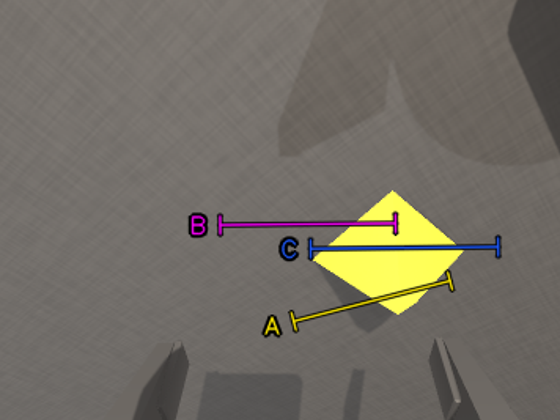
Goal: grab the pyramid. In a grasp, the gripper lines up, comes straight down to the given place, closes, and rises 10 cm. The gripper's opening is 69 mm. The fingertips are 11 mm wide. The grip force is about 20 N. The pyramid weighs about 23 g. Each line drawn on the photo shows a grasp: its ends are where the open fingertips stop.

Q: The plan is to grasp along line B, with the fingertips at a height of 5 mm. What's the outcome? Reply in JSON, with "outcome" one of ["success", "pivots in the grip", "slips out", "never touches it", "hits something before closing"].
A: {"outcome": "hits something before closing"}
